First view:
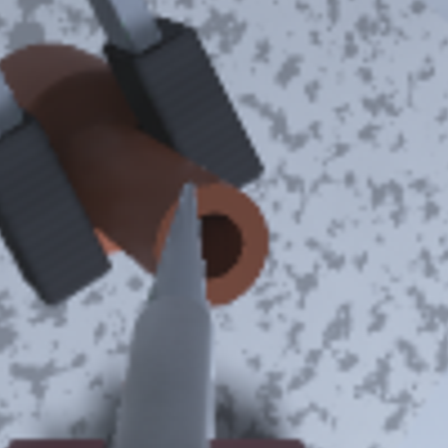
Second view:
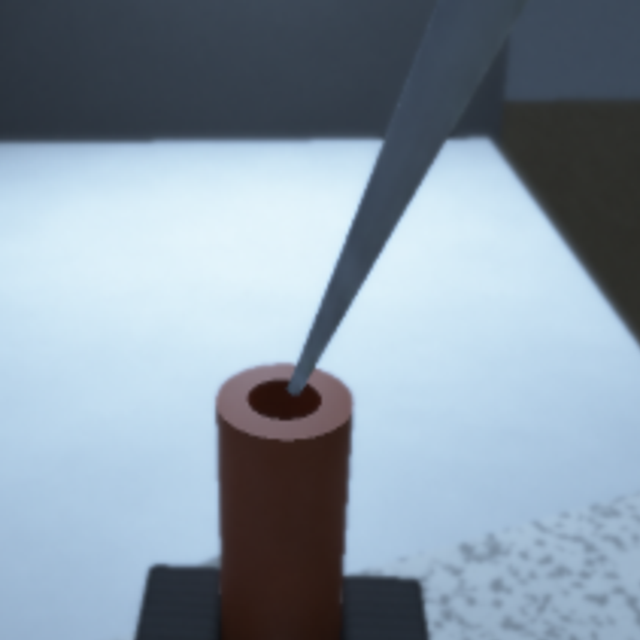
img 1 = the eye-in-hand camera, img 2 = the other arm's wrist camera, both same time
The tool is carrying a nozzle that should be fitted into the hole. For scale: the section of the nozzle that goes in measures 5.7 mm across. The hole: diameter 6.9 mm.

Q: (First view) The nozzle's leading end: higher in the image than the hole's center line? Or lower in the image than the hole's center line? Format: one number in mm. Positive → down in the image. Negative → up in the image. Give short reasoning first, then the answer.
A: Tip at x=189, y=188, hole at x=212, y=245
Gap along the axis ≈ 6.9 mm
Pushed straight in, it lands at x=168, y=174
Its miss has a component of 74.6 px up in the image
Scale that way ≈ 9.55 px/mm
Offset = 74.6 / 9.55 = 7.8 mm
Answer: -7.8
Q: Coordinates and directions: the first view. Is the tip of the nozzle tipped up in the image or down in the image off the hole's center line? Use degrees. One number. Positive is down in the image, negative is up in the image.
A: -4
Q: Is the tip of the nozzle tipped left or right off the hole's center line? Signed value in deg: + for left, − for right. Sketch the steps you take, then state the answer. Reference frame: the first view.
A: Tip at x=189, y=188
50 mm back along its center line: x=169, y=383
If it were straight, that would be at x=397, y=322
The difference has a component of 214.5 px left
At about 12.67 px/mm, that's 214.5 / 12.67 = 16.9 mm
Its rear end leans asin(16.9 / 50) = 20° that way, so its tip points right
Answer: -20
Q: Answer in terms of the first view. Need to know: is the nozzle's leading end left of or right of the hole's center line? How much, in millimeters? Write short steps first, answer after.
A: Tip at x=189, y=188, hole at x=212, y=245
Gap along the axis ≈ 6.9 mm
Pushed straight in, it lands at x=168, y=174
Its miss has a component of 44.5 px left
Scale that way ≈ 8.94 px/mm
Offset = 44.5 / 8.94 = 5.0 mm
Answer: 5.0 mm left
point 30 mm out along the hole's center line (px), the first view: x=320, y=323
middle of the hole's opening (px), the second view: x=284, y=398
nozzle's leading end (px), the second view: x=293, y=390
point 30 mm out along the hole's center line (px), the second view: x=289, y=73
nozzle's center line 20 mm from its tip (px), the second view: x=397, y=175
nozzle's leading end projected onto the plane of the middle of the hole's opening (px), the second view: x=292, y=459
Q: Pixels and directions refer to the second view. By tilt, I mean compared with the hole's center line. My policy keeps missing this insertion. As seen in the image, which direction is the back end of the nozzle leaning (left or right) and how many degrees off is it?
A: Right, 19 degrees
